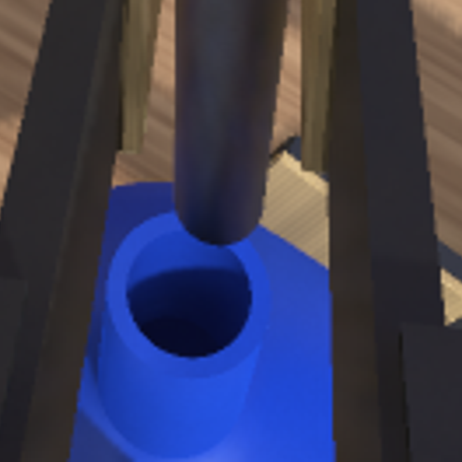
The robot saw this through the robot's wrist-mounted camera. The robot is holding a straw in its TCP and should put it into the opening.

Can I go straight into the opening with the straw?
No. Swing the straw's tail end 2.7° right and 5.2° to the far side, pivoting on its leading end. Shift the straw 6.9 mm to the near side. Then slide it straight in.
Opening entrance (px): (188, 292)
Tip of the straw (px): (218, 199)
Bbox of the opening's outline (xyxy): [126, 230, 251, 358]
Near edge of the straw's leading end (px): (209, 244)
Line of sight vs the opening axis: 20.4°
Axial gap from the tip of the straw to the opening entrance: 12.0 mm
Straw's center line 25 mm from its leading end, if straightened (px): (238, 105)
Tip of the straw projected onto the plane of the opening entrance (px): (210, 239)
